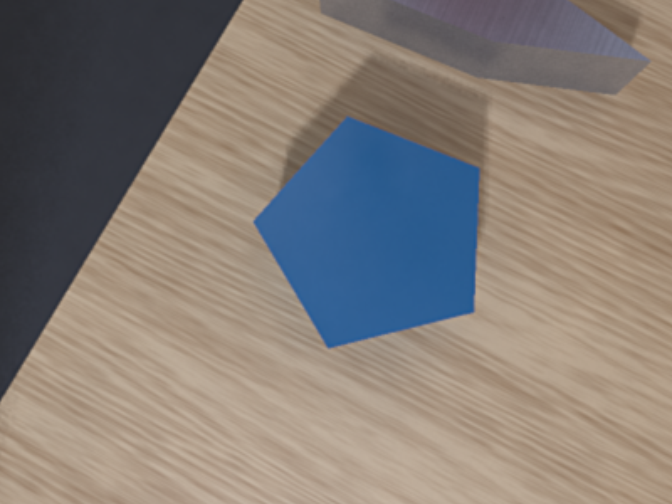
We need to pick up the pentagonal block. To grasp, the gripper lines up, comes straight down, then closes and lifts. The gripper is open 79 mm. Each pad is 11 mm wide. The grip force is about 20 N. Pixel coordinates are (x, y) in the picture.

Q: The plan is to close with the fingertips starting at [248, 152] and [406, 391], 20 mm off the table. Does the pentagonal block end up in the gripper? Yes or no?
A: Yes
